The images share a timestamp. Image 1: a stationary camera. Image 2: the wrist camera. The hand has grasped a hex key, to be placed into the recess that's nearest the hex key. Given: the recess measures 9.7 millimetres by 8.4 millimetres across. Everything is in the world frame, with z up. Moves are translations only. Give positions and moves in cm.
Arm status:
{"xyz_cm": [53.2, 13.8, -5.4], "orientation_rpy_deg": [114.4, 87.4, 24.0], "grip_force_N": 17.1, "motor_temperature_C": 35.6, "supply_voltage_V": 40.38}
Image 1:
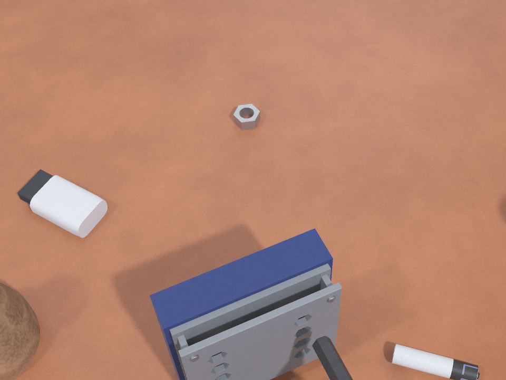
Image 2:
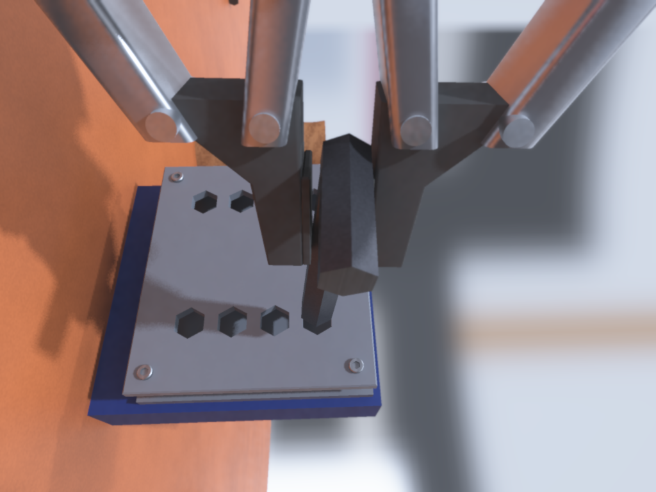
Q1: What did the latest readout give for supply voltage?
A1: 40.38 V
